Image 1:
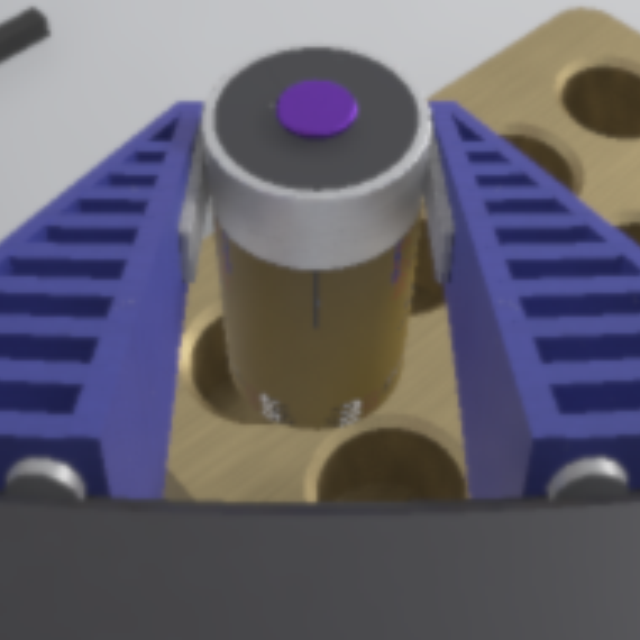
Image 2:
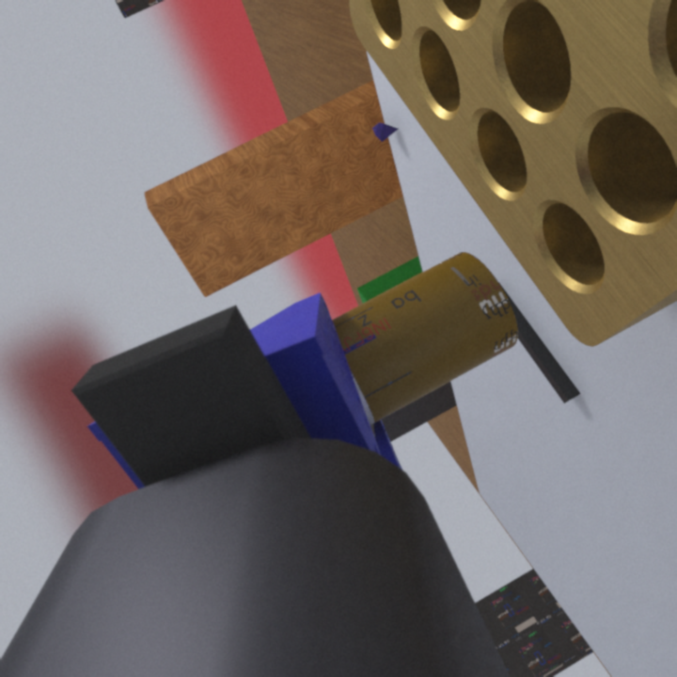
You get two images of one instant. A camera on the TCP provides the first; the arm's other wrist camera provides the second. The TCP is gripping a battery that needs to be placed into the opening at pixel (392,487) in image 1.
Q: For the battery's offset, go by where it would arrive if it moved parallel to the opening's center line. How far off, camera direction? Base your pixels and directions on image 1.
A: 1.5 mm too far from the camera.
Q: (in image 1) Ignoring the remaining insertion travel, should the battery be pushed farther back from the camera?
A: No.
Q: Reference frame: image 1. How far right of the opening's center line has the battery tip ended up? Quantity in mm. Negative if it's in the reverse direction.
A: -13.7
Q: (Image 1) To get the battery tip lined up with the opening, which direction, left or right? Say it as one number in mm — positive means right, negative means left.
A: 13.7
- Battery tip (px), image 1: (316, 356)
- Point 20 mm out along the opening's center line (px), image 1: (399, 434)
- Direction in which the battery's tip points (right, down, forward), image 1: [0.00, 0.74, 0.67]
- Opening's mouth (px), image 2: (622, 173)
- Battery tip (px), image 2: (485, 299)
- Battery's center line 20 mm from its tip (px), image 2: (413, 338)
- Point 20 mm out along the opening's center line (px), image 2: (549, 212)
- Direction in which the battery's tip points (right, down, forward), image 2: [0.88, -0.47, 0.08]
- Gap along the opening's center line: 40.0 mm
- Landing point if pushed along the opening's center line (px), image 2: (624, 225)
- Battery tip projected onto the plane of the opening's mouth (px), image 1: (316, 474)
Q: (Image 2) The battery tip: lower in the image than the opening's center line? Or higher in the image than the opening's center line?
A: Lower
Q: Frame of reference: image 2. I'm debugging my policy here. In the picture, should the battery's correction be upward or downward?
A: Upward
